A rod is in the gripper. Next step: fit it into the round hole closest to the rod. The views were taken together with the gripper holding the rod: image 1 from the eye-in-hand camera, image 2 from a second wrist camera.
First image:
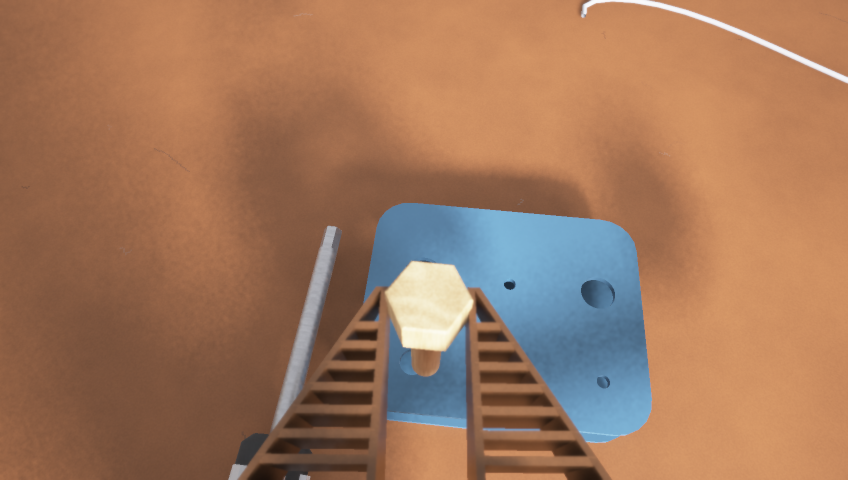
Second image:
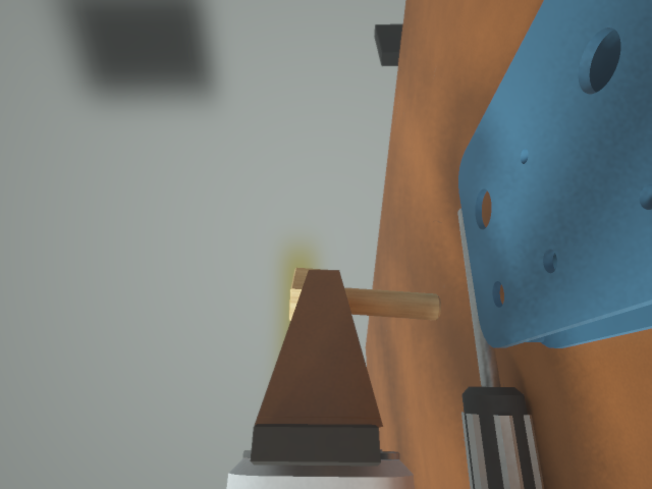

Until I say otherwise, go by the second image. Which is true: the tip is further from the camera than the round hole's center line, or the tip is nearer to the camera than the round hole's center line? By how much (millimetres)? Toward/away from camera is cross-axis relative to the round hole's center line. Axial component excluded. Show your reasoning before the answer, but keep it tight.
The second image: tip at (438, 307), round hole at (498, 294)
The first image: tip at (425, 363), round hole at (412, 361)
Let g be the gap along the axis, d the offset away from the second image's camera, and s the offset downward in the second image
s ≈ 4.2 mm
In the second image it looks 17.8 mm out along the axis: 0.92 g + 0.4 d - 0.01 s = 17.8
In the first image it looks 3.8 mm across the axis (right is positive): -0.9 d - 0.44 s = 3.8
Solving: g = 22.1 mm, d = -6.3 mm
=> nearer, 6.3 mm
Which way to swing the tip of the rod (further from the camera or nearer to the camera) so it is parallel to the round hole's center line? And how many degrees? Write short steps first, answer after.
If it were straight, the rod would be seen about 75° from end-on
It's seen about 75° from end-on
Its tail end leans 75 - 75 = 0°
=> 0°
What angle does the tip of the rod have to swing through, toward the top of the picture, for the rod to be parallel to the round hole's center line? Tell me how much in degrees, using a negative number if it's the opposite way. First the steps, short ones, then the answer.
Tip at (438, 307)
30 mm back along its center line: (345, 300)
If it were straight, that would be at (345, 307)
The difference has a component of 6.5 px toward the top of the picture
At about 3.12 px/mm, that's 6.5 / 3.12 = 2.1 mm
Its tail end leans asin(2.1 / 30) = 4° that way, so its tip points toward the bottom of the picture
=> 4
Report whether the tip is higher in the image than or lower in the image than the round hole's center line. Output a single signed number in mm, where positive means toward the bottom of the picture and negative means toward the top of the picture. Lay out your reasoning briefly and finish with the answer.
Tip at (438, 307), round hole at (498, 294)
Gap along the axis ≈ 22.2 mm
Pushed straight in, it lands at (507, 307)
Its miss has a component of 13.0 px toward the bottom of the picture
Scale that way ≈ 3.07 px/mm
Offset = 13.0 / 3.07 = 4.2 mm
=> 4.2
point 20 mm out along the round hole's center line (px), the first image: (411, 345)
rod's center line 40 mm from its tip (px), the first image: (428, 308)
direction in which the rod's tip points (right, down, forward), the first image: [-0.02, 0.53, 0.85]
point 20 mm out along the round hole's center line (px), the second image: (438, 294)
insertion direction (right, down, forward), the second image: [1.00, 0.00, -0.02]
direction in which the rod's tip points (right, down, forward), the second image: [1.00, 0.06, -0.04]
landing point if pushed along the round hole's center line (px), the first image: (425, 380)
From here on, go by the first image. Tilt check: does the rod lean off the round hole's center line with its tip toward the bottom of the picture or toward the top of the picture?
down
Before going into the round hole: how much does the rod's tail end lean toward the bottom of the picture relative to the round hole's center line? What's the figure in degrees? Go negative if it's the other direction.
-4
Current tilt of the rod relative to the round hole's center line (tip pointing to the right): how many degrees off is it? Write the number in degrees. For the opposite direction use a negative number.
-1
